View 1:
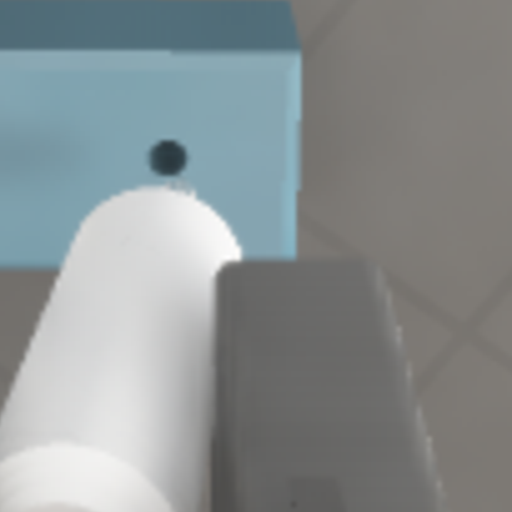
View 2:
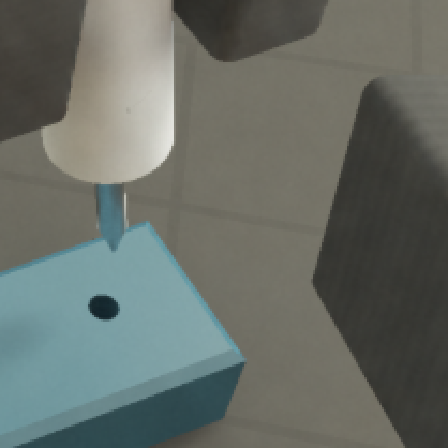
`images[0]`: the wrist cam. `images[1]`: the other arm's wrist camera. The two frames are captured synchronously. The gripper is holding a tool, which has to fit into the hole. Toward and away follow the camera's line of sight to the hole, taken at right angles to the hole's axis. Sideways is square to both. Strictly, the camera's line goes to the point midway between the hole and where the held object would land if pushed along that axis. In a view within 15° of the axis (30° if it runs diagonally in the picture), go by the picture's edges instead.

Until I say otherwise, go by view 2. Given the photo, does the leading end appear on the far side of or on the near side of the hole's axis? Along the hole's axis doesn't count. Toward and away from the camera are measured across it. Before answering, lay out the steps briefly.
View 2: leading end at (113, 250), hole at (103, 307)
View 1: leading end at (183, 179), hole at (168, 158)
Let g be the gap along the axis, d the offset away from view 2's camera, and s the offset to the right in view 2
s ≈ -0.4 mm
In view 2 it looks 5.8 mm out along the axis: 0.56 g + 0.83 d = 5.8
In view 1 it looks 1.7 mm out along the axis: 0.41 g - 0.64 d + 0.65 s = 1.7
Solving: g = 7.6 mm, d = 1.8 mm
So: Far side
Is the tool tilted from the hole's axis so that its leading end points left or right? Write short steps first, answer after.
Leading end at (113, 250)
30 mm back along its center line: (102, 46)
If it were straight, that would be at (163, 49)
The difference has a component of 59.6 px left
At about 12.04 px/mm, that's 59.6 / 12.04 = 5.0 mm
Its back end leans asin(5.0 / 30) = 10° that way, so its leading end points right
So: Right
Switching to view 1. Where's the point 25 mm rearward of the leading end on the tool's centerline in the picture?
(143, 312)
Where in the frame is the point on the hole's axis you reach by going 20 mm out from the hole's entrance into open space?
(176, 277)
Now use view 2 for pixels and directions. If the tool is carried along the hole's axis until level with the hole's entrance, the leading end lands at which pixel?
(103, 292)
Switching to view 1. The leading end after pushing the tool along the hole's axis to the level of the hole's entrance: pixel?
(180, 139)
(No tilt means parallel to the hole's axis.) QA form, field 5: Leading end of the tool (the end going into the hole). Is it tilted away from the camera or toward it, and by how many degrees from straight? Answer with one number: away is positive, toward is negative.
6°
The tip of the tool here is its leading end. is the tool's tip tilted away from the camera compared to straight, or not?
yes
